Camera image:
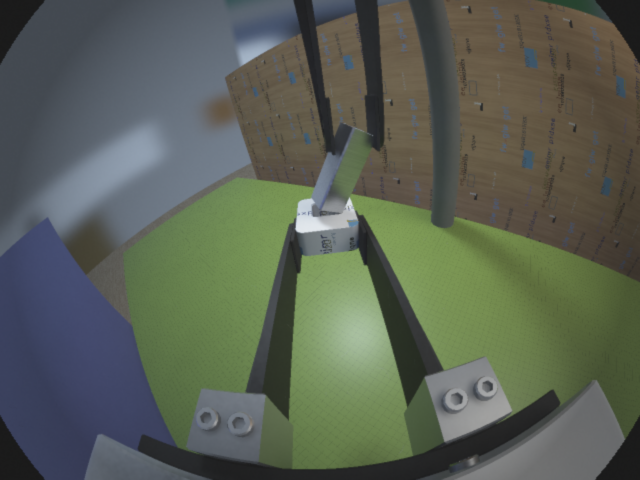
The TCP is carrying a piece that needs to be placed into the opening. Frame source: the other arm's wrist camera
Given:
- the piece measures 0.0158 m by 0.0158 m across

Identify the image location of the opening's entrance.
(326, 208)

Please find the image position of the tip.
(326, 204)

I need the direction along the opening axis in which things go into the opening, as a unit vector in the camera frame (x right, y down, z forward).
[0.12, 0.81, 0.57]

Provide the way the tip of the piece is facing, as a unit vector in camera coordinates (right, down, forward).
[-0.34, 0.79, 0.51]

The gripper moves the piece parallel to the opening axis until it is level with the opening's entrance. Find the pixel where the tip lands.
(327, 211)

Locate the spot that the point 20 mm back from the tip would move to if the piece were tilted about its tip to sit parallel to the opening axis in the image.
(322, 172)

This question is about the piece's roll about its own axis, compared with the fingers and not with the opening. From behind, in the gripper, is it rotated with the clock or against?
against

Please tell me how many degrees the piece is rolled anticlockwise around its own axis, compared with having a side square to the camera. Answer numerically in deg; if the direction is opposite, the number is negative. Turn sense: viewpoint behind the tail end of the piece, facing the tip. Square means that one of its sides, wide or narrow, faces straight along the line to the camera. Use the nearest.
32

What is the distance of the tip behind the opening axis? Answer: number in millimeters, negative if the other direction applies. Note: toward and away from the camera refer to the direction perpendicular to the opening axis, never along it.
-4.4

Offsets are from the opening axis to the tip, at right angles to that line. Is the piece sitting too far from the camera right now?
No

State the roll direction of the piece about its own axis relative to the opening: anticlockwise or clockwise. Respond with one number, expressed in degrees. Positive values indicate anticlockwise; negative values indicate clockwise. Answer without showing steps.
20

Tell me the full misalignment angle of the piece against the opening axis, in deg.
27 deg
